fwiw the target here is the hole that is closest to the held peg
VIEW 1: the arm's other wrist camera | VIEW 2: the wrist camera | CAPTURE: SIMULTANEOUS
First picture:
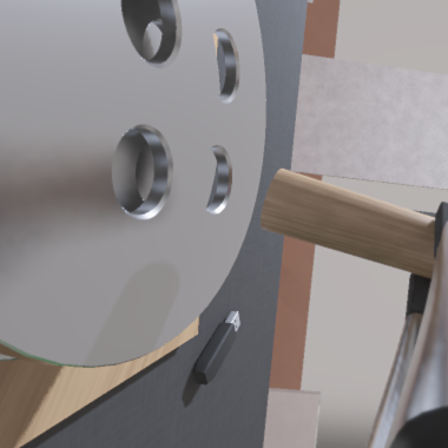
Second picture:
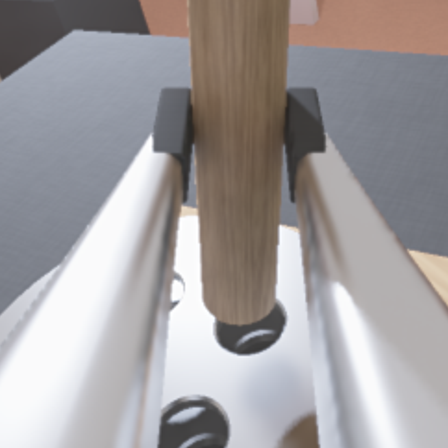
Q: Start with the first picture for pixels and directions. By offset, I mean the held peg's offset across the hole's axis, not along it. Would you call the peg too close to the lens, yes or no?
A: Yes

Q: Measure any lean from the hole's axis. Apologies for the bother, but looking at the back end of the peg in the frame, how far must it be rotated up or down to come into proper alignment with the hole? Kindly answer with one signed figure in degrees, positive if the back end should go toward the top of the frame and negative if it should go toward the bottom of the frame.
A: +12°

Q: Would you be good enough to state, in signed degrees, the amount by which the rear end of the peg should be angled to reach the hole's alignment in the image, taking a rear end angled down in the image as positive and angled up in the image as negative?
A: -12°

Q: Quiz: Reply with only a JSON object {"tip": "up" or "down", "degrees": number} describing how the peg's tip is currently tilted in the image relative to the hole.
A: {"tip": "up", "degrees": 12}

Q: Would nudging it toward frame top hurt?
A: No

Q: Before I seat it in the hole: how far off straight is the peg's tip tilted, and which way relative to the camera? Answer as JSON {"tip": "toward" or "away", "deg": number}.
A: {"tip": "toward", "deg": 5}

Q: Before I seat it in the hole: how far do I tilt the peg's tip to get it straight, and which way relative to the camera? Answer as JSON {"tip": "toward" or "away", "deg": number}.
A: {"tip": "away", "deg": 5}
